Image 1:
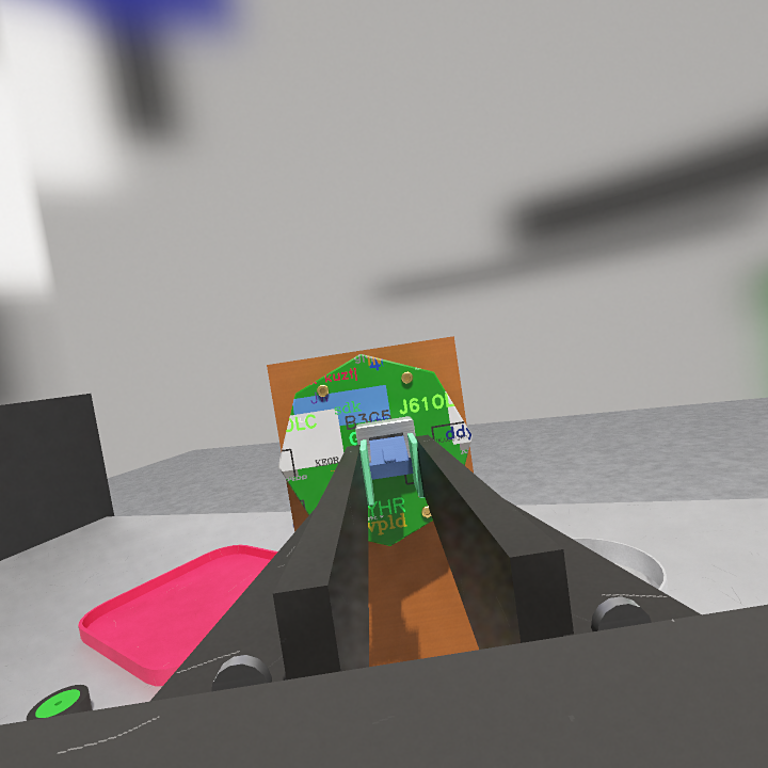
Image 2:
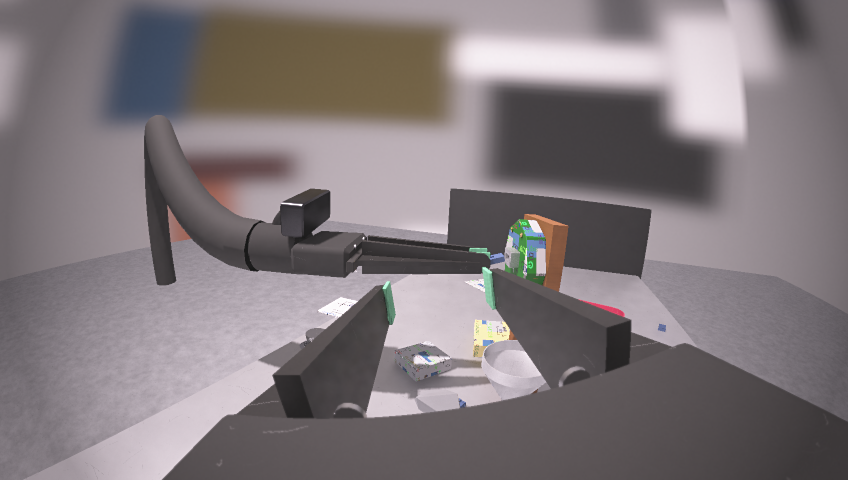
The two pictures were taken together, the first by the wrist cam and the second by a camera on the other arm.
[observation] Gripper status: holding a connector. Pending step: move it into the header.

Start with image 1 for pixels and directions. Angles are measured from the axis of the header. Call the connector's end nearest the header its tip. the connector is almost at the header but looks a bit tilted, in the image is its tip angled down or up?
its tip is angled up.
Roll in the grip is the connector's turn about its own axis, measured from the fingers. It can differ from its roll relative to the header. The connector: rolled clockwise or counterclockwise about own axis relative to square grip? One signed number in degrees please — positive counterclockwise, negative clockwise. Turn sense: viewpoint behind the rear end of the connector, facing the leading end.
0
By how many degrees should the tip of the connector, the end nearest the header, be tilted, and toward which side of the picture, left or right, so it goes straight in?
2° to the right
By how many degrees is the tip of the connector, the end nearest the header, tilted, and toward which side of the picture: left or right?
2° to the left
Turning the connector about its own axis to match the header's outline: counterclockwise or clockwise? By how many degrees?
1° counterclockwise
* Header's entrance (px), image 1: x=387, y=441
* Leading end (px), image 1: x=387, y=443
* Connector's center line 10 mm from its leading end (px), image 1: x=389, y=456
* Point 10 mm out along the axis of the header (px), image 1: x=387, y=446
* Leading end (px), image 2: x=503, y=257
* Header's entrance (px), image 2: x=507, y=257
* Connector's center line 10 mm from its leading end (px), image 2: x=493, y=259
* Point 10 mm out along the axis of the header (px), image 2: x=496, y=256
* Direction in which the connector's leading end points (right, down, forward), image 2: [0.97, -0.23, -0.04]
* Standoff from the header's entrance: 4 mm
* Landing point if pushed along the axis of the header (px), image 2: x=507, y=257
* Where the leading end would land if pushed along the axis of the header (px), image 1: x=386, y=442
